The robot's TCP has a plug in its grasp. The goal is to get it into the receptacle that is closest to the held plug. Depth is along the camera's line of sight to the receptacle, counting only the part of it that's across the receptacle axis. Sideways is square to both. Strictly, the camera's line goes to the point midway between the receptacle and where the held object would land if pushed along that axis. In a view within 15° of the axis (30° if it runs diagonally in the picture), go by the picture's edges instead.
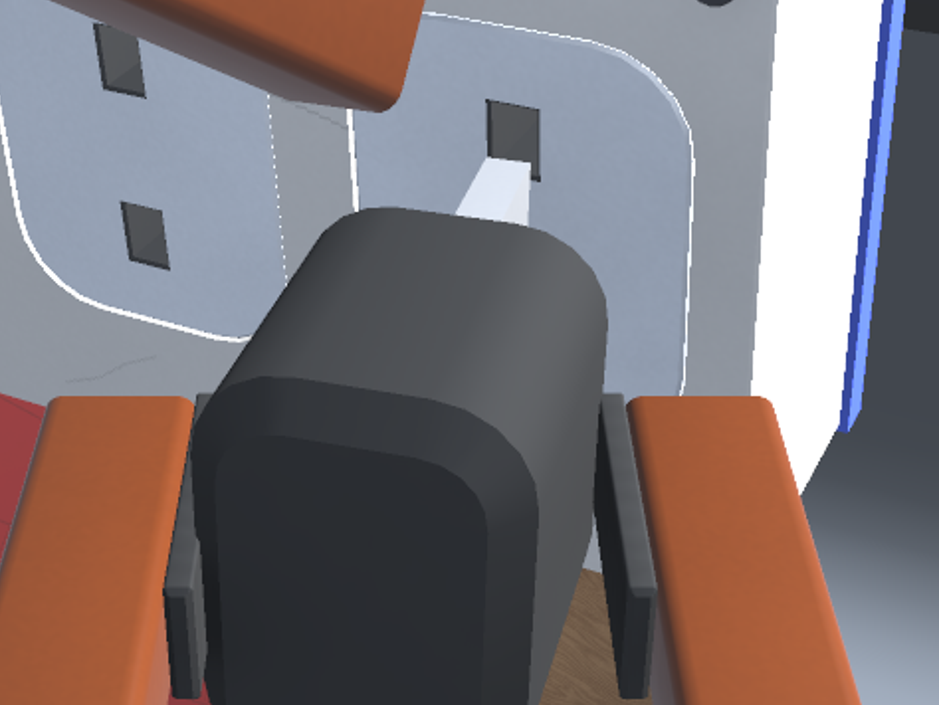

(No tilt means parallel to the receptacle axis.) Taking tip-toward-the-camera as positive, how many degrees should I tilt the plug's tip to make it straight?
10.4 degrees

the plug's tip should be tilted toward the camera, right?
yes

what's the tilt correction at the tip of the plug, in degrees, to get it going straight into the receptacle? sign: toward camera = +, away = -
+10.4°

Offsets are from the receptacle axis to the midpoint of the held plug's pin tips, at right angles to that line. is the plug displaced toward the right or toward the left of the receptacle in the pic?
toward the right

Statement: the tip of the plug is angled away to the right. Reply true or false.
false

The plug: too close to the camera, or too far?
Too close

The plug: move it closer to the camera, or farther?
Farther

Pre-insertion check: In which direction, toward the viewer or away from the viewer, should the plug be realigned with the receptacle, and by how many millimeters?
Away from the viewer, 7 mm

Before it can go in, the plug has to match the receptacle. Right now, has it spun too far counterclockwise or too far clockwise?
clockwise
